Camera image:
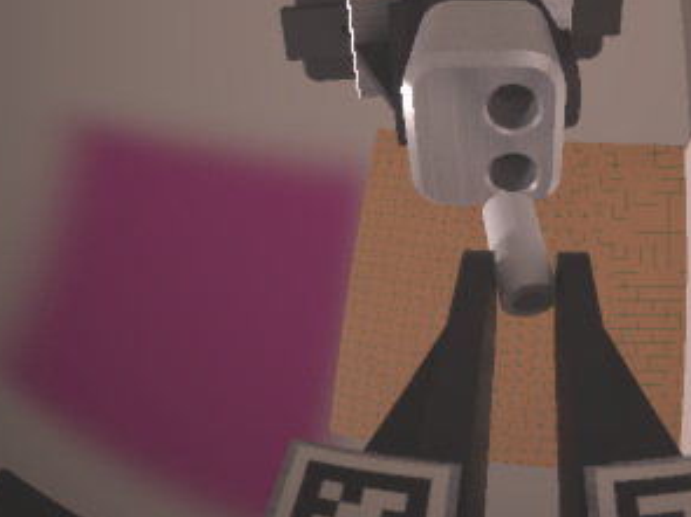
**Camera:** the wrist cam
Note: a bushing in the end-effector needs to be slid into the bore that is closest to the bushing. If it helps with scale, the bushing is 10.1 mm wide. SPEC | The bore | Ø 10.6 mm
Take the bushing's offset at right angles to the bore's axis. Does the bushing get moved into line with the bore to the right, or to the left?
right

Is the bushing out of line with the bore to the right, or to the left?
left

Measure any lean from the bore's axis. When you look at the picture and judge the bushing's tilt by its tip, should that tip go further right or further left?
The tip should go further right.

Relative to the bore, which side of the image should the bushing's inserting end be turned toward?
Right

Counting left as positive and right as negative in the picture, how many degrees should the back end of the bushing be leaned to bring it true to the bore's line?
6°

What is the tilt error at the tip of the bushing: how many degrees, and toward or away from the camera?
7° toward the camera
